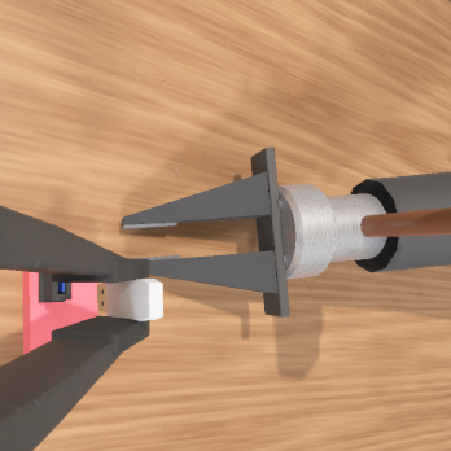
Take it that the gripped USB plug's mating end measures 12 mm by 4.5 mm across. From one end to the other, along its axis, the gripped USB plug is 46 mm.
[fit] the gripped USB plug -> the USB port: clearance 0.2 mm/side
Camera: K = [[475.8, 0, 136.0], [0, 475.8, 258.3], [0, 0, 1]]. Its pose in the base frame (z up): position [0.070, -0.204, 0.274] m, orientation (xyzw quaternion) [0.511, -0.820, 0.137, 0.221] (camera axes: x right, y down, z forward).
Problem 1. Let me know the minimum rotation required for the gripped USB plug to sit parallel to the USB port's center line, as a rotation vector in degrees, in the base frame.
[-1, -3, 0]
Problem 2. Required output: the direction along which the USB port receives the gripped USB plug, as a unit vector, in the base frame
[0.00, 0.00, -1.00]
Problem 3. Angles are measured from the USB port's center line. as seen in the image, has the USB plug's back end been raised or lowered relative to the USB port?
it's been raised.
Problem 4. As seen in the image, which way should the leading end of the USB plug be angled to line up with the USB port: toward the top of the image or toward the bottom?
top
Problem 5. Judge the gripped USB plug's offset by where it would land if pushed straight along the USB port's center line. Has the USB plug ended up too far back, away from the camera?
Yes
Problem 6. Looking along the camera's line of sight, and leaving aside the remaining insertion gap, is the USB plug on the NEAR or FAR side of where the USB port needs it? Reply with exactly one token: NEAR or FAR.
FAR
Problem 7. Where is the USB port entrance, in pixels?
[62, 282]
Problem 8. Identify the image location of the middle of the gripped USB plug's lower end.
[101, 297]
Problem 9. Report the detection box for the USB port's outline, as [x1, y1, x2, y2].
[57, 269, 66, 294]
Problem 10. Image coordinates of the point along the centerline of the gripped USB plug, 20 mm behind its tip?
[122, 298]
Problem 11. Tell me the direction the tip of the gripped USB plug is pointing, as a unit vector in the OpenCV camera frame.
[-0.50, 0.05, 0.87]
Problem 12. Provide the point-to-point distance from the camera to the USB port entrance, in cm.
24.3 cm
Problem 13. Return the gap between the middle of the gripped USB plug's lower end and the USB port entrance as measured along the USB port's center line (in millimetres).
31.3
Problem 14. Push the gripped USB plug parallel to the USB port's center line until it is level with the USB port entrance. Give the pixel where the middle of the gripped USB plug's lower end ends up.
[74, 292]
